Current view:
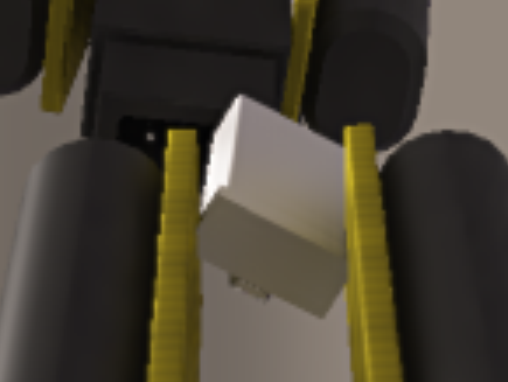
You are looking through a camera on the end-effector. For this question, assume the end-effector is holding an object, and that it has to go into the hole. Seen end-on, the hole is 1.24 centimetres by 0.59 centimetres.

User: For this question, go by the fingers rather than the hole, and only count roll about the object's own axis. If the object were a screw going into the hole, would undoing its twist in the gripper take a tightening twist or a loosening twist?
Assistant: It would take a loosening twist of 30 degrees.

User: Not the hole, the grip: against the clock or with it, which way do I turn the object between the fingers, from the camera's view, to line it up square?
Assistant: against

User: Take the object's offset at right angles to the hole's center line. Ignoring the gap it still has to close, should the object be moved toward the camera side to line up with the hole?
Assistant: No

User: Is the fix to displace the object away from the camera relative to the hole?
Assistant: Yes

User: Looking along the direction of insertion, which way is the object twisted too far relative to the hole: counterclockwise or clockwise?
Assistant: clockwise

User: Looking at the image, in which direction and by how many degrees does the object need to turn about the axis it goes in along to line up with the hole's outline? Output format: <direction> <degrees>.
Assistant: counterclockwise 22

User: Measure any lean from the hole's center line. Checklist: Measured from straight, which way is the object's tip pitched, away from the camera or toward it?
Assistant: The tip is pitched 7° away from the camera.

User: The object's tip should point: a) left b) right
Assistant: a

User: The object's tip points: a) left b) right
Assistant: b

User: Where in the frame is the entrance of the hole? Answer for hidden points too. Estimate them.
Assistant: [181, 148]

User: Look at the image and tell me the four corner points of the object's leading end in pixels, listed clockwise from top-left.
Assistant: [240, 91], [349, 149], [321, 194], [212, 137]

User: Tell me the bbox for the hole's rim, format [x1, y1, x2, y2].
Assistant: [112, 115, 249, 181]

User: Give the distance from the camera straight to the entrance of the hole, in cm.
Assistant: 19.2 cm

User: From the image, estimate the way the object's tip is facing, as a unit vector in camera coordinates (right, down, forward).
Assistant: [-0.06, -0.34, 0.94]

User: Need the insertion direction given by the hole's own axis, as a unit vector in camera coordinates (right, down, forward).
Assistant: [-0.10, -0.45, 0.89]

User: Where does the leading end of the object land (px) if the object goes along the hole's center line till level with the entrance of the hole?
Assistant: [280, 134]
